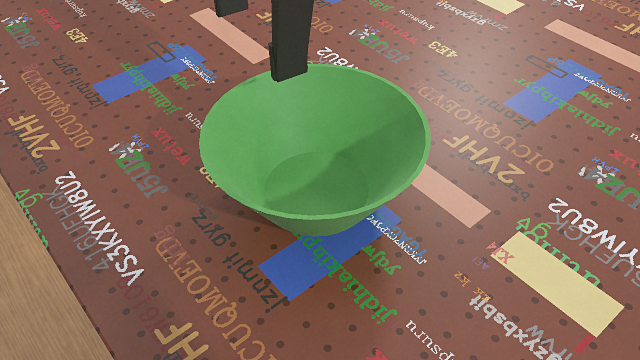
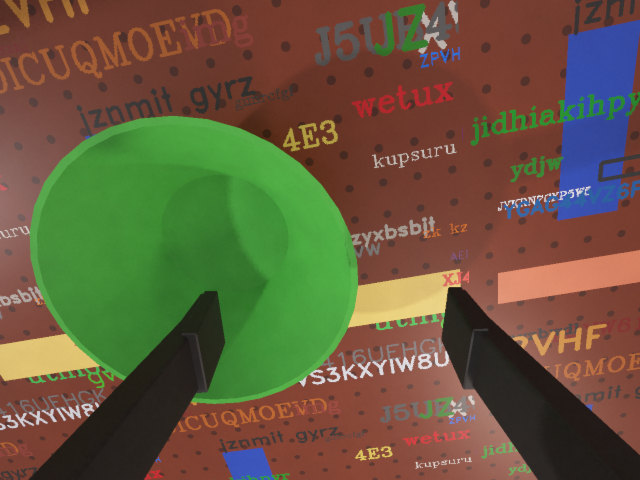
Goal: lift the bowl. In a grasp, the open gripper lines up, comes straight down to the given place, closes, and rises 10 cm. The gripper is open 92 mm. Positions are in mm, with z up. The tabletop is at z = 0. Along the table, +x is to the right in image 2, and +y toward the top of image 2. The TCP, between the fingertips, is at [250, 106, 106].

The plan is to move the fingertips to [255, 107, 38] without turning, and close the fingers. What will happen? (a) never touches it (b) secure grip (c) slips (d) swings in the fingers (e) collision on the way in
d
